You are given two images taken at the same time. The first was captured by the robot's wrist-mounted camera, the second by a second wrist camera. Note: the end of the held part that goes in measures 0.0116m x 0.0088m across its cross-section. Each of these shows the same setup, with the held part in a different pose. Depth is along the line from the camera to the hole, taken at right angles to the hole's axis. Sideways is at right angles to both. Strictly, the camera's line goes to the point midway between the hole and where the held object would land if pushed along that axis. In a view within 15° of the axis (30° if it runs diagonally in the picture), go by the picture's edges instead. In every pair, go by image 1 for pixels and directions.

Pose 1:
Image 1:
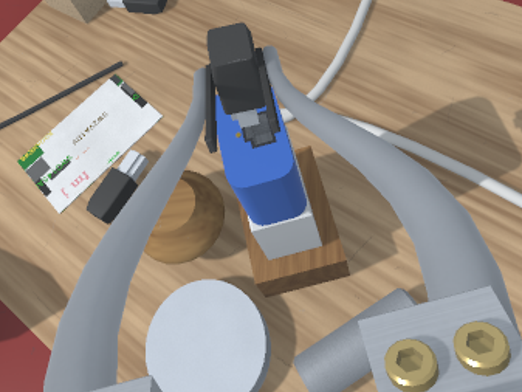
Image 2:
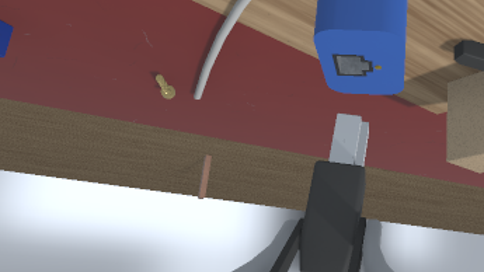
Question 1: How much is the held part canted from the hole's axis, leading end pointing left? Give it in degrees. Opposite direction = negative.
4
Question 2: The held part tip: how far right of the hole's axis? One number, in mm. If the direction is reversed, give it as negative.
-2.1
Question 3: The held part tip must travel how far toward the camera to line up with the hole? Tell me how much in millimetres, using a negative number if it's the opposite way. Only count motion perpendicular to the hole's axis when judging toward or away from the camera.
-2.9
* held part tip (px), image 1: [246, 111]
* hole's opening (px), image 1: [260, 128]
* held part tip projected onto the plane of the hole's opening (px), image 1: [257, 137]

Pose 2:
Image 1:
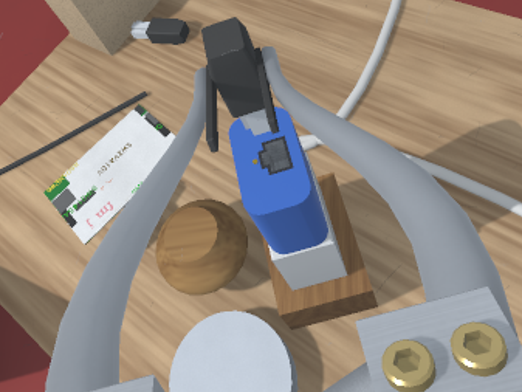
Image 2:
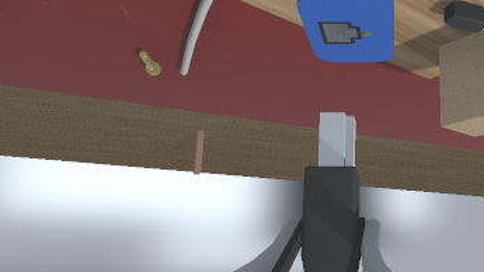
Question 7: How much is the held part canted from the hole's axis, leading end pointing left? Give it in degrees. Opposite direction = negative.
0
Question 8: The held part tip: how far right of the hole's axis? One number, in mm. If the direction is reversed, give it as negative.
0.0
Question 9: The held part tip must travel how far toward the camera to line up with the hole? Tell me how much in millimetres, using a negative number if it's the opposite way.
0.0
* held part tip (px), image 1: [260, 119]
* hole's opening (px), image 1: [277, 155]
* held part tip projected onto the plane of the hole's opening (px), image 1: [277, 155]

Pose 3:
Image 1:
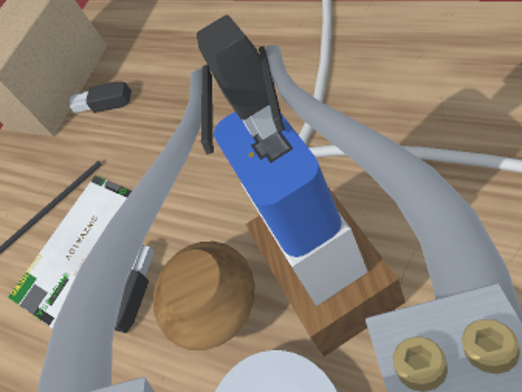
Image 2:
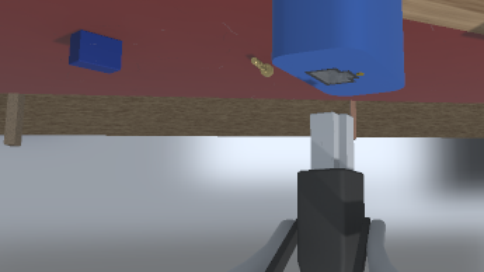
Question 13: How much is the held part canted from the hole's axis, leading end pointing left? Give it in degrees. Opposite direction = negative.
0
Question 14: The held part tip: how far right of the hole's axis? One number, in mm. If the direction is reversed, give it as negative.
0.1
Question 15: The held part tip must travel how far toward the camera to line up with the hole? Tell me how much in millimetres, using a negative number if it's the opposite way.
-0.1
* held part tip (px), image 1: [263, 123]
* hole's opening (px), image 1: [272, 142]
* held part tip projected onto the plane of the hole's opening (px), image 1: [272, 142]

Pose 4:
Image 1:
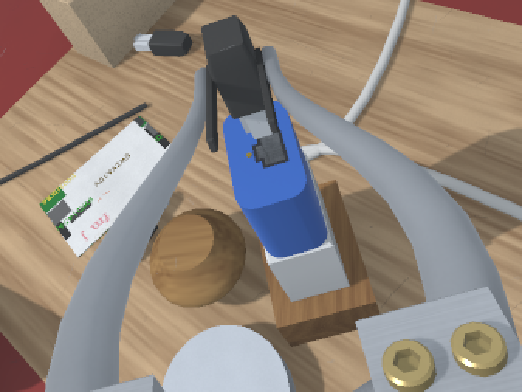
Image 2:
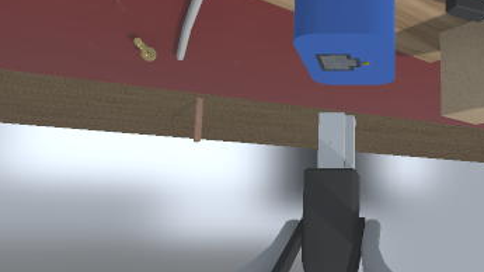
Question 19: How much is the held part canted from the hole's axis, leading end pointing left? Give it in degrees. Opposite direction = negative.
0
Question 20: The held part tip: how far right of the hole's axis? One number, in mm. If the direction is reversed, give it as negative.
0.0
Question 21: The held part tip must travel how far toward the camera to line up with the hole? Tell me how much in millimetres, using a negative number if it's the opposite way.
-0.1
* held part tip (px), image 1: [261, 123]
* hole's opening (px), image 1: [272, 148]
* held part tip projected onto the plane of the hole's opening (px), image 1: [272, 148]

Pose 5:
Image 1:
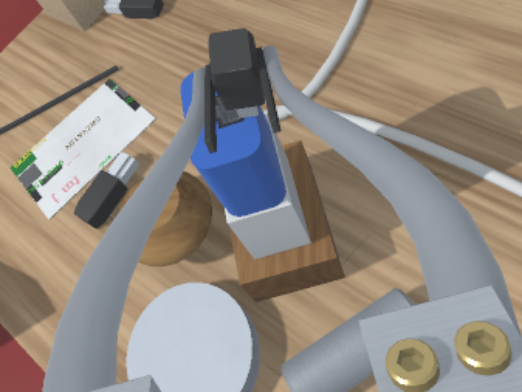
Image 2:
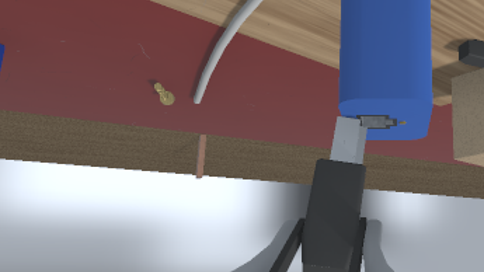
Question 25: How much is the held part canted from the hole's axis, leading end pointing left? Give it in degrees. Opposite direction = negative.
2
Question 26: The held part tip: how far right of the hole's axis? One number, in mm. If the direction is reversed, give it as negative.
7.1
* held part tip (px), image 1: [247, 101]
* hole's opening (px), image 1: [228, 108]
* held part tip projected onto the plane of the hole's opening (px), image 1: [248, 104]

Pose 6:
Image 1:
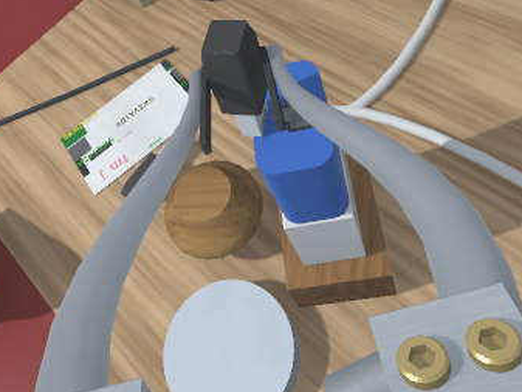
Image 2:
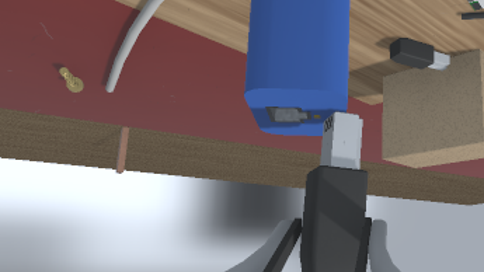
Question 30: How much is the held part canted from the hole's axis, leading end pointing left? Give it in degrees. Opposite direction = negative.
3
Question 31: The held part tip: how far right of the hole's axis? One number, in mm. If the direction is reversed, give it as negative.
-14.8
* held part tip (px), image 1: [255, 121]
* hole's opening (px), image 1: [299, 111]
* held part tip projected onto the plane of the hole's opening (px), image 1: [256, 122]
